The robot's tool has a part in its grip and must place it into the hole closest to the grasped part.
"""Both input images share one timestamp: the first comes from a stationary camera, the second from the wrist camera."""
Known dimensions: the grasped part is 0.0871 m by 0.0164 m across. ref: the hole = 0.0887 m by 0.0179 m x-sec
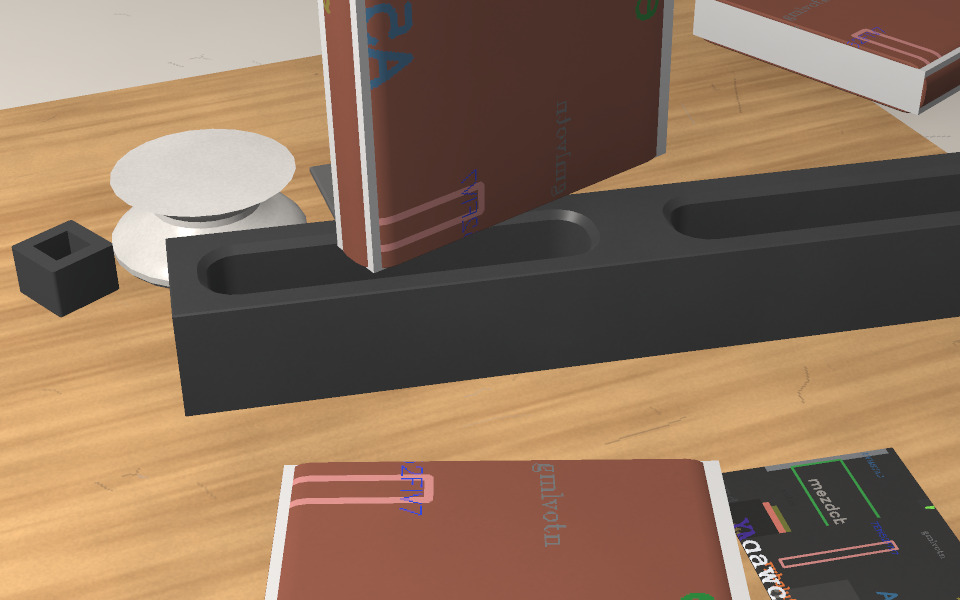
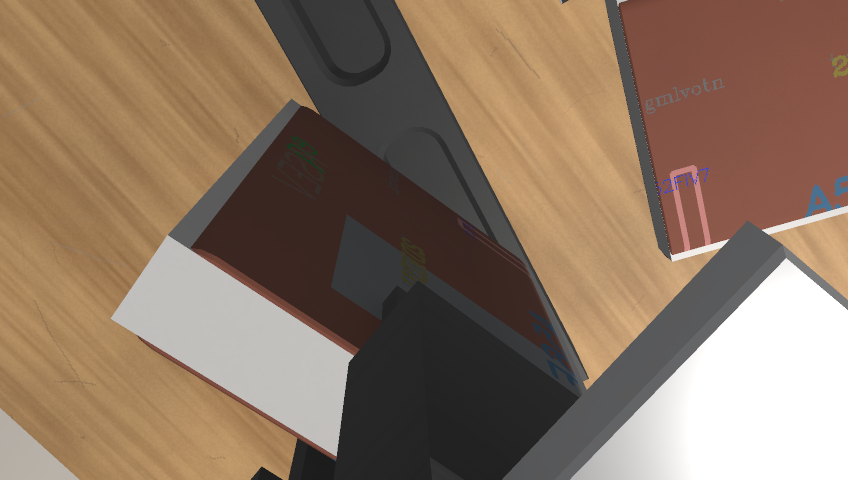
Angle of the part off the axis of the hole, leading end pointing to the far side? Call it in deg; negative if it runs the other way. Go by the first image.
0.5
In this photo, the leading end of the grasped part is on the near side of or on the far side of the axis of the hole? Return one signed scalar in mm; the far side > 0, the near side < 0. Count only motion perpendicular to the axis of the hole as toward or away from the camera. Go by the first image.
13.7
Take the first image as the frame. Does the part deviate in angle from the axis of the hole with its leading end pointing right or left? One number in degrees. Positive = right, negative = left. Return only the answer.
1.0
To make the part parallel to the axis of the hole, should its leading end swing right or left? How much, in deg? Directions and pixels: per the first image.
left, 1.0°
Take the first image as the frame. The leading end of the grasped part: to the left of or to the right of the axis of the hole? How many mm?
right, 24.6 mm
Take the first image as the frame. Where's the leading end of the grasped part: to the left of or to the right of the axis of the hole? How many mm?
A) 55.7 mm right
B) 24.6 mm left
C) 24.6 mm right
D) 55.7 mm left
C
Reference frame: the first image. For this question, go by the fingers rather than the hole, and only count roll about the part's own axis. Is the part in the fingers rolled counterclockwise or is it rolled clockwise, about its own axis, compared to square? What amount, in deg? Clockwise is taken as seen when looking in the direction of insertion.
counterclockwise, 1.5°
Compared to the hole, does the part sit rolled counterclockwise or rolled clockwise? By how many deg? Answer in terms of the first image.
counterclockwise, 25.1°
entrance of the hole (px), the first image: [401, 250]
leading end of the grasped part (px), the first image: [507, 198]
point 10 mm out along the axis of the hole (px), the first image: [400, 212]
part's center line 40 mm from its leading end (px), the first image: [506, 39]
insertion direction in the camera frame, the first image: [0.00, 0.84, 0.55]
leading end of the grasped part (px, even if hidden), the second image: [403, 208]
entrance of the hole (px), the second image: [470, 265]
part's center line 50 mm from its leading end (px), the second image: [404, 269]
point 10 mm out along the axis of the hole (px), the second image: [473, 277]
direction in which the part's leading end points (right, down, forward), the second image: [-0.03, -0.32, 0.95]
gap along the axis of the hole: 5.5 mm
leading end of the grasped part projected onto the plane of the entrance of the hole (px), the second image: [403, 203]
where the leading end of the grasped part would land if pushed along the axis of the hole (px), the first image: [507, 218]
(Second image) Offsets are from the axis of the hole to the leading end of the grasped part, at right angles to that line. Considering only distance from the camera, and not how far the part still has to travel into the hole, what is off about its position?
It is too close to the camera
